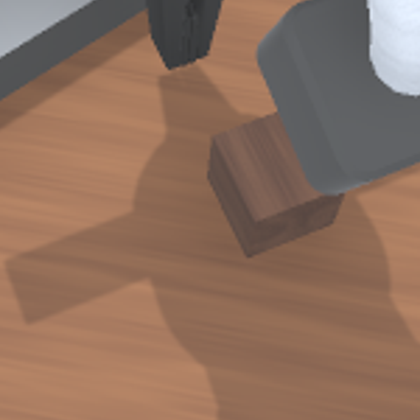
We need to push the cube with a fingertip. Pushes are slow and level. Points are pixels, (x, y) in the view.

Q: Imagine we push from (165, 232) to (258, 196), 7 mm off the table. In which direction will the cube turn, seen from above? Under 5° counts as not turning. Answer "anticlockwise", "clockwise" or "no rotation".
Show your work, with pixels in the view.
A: In the view, it goes mostly right.
The center of mass is at (274, 181). Projected to the push's height, it's at (271, 191).
The push's line passes through the center of mass.
Pushing right, through the center of mass, slides it with almost no turn.
Answer: no rotation
